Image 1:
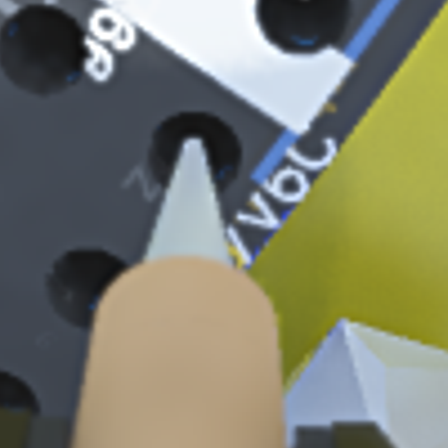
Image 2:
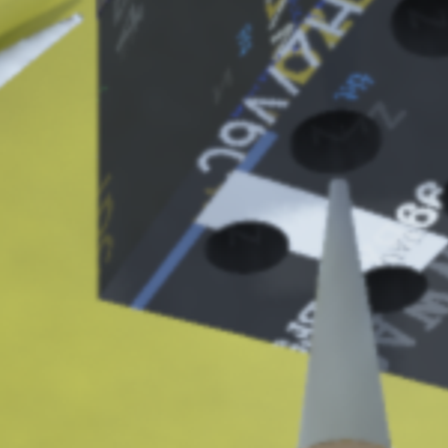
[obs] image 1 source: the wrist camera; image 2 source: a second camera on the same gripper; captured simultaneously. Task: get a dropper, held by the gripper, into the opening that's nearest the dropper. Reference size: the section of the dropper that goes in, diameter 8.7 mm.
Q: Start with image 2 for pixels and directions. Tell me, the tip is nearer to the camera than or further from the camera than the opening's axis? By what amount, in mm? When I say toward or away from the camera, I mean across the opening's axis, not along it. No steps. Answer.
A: further, 2.2 mm
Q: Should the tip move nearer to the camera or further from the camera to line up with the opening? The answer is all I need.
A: nearer
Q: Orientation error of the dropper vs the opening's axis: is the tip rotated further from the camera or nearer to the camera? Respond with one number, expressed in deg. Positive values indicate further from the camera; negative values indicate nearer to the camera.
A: 6
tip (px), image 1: (192, 146)
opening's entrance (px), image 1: (194, 156)
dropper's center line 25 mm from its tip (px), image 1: (188, 258)
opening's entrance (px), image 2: (335, 142)
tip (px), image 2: (338, 184)
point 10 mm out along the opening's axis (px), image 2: (346, 216)
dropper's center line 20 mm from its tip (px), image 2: (342, 332)
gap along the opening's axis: 3.9 mm
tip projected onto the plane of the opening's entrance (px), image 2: (334, 157)
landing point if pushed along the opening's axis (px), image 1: (196, 135)
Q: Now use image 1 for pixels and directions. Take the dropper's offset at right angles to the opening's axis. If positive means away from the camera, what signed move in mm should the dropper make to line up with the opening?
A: +2.2 mm
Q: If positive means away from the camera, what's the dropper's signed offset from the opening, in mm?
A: -2.2 mm
